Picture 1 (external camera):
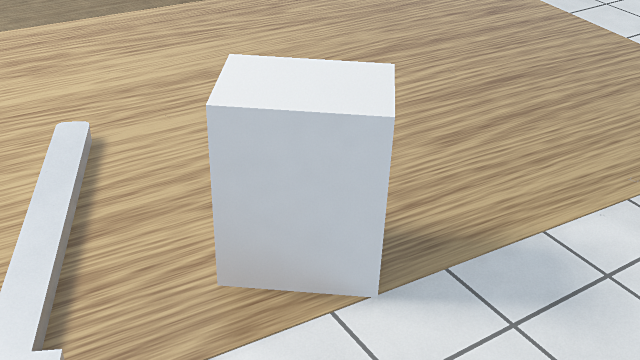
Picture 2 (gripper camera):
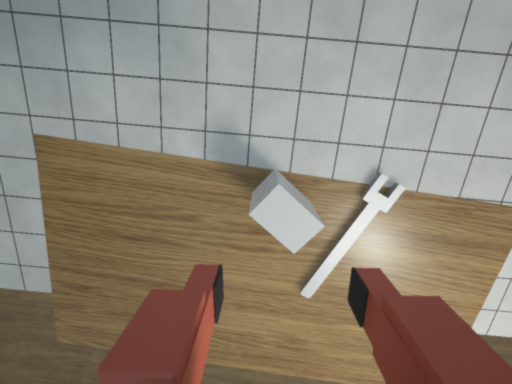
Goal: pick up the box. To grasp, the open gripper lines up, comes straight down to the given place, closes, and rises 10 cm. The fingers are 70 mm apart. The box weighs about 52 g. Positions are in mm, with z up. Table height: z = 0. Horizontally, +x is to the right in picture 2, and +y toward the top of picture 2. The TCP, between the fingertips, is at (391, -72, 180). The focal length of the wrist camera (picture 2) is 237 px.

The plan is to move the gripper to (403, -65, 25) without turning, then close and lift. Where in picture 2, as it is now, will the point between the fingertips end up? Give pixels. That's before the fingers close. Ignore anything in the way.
(284, 192)

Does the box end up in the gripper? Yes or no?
No
